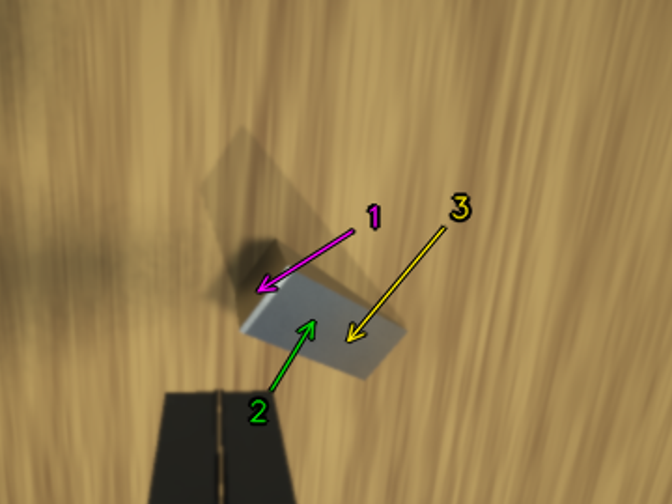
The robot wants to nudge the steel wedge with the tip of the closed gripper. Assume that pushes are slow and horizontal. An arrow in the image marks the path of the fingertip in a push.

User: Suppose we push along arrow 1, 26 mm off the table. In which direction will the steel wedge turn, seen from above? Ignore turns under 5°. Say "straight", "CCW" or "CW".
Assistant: CCW
